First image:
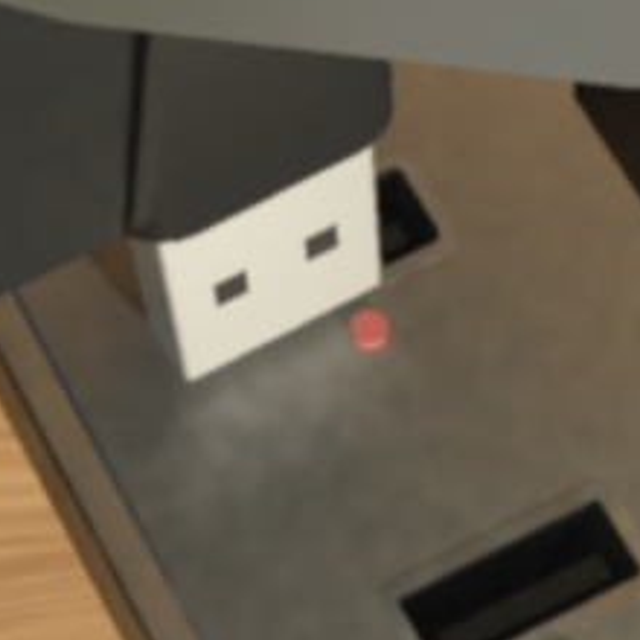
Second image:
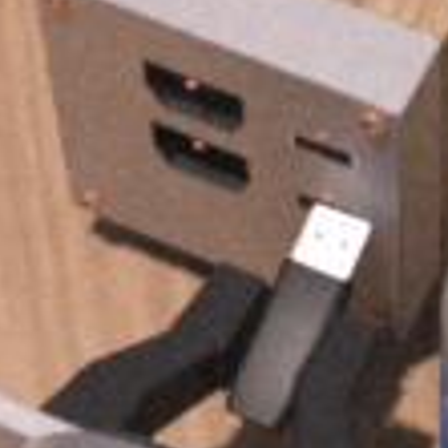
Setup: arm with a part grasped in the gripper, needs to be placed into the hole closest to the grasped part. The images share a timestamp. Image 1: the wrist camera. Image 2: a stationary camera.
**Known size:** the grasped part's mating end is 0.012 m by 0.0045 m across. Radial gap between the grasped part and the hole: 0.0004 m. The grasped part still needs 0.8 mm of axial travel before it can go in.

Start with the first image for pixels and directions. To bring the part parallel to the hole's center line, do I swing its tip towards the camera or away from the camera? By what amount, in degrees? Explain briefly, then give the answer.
Tip at (265, 307)
10 mm back along its center line: (246, 180)
If it were straight, that would be at (279, 228)
The difference has a component of 45.5 px away from the camera
At about 18.53 px/mm, that's 45.5 / 18.53 = 2.5 mm
Its rear end leans asin(2.5 / 10) = 14° that way, so its tip points towards the camera
Final answer: 14 deg away

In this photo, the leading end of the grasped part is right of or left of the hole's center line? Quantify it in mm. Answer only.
2.3 mm left

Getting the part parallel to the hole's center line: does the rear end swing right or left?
right

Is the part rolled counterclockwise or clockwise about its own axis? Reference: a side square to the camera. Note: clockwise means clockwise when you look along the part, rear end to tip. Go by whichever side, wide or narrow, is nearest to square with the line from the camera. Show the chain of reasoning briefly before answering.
Across its tip, its midline runs from (168, 357) to (361, 258)
Square to the camera, that would run from (155, 325) to (376, 290)
So it's rolled about 23° counterclockwise
Final answer: counterclockwise

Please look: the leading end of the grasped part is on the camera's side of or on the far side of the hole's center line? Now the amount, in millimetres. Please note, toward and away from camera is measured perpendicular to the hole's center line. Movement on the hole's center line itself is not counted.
4.4 mm to the camera's side

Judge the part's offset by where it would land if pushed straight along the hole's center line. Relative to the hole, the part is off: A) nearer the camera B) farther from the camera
A
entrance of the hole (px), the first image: (320, 249)
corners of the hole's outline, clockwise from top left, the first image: (196, 259), (397, 163), (444, 238), (240, 337)
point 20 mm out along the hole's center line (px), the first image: (364, 60)
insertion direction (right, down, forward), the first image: [0.03, 0.28, 0.96]
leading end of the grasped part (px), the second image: (345, 216)
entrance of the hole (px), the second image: (326, 210)
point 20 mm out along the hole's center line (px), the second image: (281, 289)
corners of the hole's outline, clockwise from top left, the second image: (297, 192), (355, 215), (355, 229), (298, 206)
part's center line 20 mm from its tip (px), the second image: (304, 308)
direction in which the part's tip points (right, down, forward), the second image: [0.41, -0.90, 0.13]
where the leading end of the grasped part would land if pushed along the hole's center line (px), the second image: (347, 213)
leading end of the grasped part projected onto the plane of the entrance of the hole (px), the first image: (264, 313)

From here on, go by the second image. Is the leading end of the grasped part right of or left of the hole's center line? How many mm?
3.8 mm right

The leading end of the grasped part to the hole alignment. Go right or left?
left

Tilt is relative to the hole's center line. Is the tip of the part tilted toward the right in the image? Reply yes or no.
no

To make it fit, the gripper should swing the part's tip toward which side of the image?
Right
